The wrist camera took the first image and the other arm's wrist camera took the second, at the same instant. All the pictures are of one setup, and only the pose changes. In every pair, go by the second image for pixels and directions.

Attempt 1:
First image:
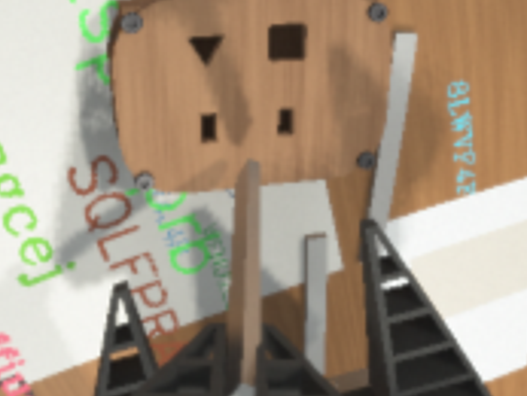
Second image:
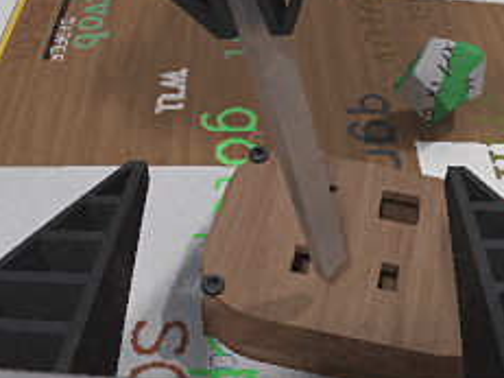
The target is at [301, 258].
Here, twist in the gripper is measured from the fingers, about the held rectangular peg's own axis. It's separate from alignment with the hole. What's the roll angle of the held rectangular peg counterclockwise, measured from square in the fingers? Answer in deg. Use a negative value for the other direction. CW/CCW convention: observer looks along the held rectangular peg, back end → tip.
-28
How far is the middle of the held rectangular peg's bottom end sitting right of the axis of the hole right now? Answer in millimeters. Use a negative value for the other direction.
7
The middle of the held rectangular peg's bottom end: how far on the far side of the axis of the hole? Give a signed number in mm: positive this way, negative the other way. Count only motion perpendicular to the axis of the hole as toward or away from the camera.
-9
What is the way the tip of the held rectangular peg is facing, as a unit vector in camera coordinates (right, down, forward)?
[0.23, 0.62, 0.75]

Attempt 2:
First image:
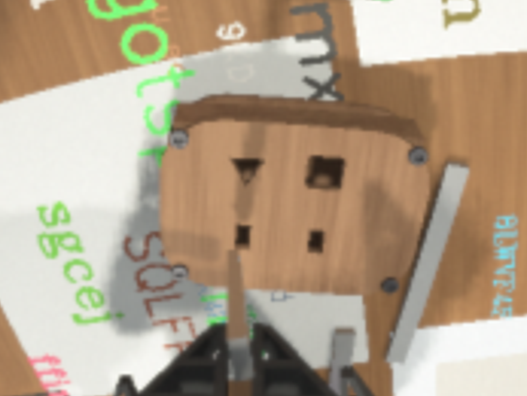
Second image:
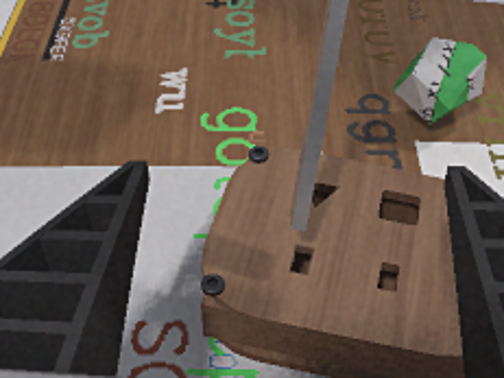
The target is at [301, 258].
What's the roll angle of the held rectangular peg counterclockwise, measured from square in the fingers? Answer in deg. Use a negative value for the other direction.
11
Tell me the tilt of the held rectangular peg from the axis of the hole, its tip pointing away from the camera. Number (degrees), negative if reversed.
-23
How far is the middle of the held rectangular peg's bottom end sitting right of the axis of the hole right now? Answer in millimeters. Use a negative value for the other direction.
-2
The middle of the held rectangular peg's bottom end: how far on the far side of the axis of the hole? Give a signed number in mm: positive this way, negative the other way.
0
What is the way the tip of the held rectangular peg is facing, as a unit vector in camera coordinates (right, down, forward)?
[-0.15, 0.87, 0.46]
